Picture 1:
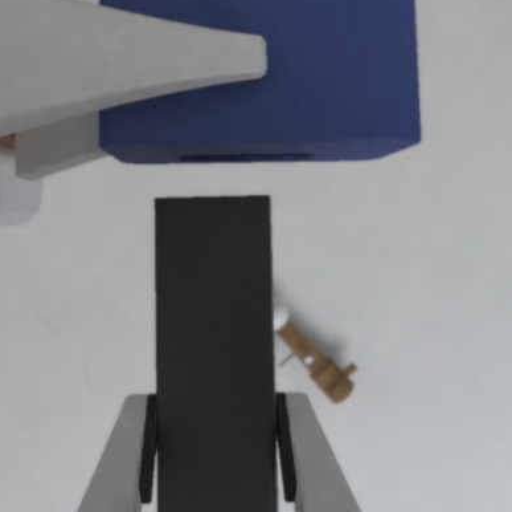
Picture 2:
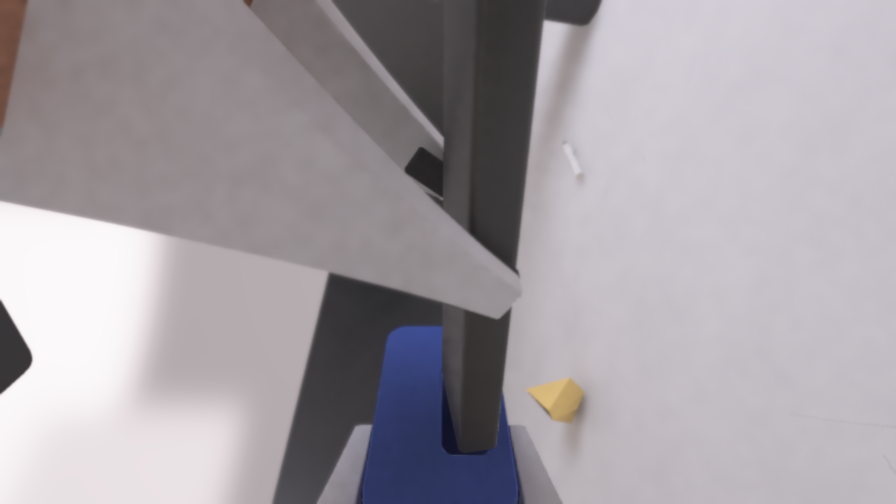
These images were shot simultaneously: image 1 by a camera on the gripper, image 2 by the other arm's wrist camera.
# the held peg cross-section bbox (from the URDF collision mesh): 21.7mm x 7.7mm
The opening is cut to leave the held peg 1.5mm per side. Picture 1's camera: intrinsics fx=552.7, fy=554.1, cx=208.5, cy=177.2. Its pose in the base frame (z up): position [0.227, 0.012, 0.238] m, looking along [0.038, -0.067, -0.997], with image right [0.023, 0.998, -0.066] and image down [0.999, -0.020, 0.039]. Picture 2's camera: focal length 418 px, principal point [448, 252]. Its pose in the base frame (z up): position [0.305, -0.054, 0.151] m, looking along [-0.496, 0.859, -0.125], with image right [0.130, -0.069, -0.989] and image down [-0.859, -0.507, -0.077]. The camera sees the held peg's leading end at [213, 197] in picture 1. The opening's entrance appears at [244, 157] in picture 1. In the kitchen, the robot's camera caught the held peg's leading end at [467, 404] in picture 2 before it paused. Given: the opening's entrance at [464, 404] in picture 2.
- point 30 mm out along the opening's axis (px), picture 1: [247, 316]
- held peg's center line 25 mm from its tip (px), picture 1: [215, 330]
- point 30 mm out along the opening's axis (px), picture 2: [469, 301]
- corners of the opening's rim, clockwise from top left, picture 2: [441, 364], [483, 365], [492, 453], [441, 453]
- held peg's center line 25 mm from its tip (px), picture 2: [471, 311]
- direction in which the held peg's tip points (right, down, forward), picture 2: [-0.01, 0.86, 0.51]
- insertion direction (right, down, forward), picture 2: [-0.01, 0.86, 0.51]
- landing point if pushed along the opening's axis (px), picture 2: [465, 427]
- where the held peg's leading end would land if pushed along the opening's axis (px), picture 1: [212, 158]
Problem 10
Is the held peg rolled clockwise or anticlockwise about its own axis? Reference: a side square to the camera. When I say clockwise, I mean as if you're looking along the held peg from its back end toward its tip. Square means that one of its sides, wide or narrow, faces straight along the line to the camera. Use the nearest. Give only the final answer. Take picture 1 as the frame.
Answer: anticlockwise
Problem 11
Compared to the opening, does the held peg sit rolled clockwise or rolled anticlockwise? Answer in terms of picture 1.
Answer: anticlockwise
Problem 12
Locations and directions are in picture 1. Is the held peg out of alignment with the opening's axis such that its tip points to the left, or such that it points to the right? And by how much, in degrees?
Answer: 0°
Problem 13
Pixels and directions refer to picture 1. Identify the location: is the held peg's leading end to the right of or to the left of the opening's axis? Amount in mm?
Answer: 6.2 mm left
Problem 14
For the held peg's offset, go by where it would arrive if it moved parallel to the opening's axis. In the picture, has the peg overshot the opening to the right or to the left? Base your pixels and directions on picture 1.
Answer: It has overshot to the left.
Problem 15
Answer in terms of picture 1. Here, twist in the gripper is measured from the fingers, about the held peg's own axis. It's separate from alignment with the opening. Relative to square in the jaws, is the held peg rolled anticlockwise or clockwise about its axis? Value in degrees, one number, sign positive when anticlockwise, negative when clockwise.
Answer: 9
